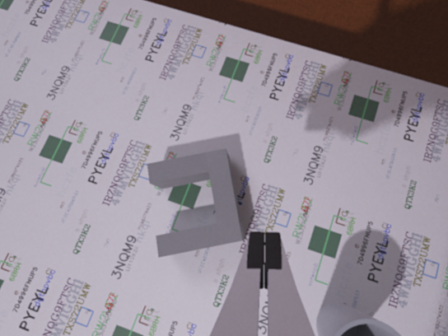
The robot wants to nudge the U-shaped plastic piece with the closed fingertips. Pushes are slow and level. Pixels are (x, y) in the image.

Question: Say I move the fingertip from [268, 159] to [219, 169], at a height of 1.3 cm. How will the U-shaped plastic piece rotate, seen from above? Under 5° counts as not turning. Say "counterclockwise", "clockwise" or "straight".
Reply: counterclockwise
